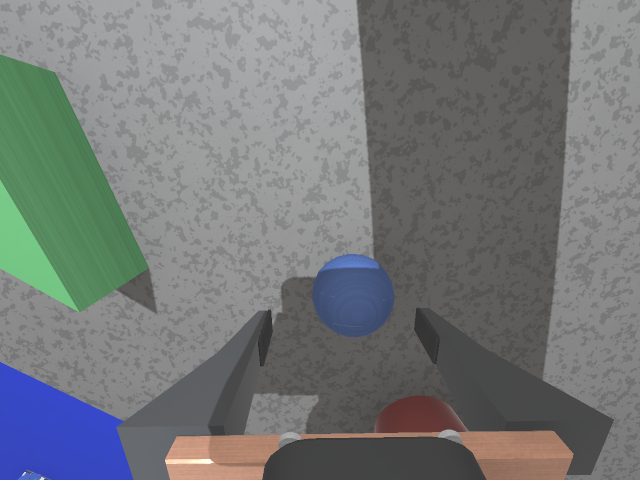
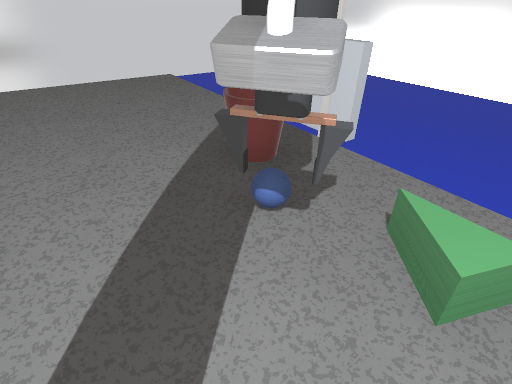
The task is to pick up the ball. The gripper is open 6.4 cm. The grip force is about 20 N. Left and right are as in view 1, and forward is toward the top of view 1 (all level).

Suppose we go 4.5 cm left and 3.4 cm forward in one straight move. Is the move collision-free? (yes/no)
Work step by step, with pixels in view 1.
Path of the gripper's tip: (343, 319) to (234, 248)
Height above the table: 3.0 cm to 3.0 cm
After 1.5 cm, a finger hits the ball at (390, 303).
Answer: no
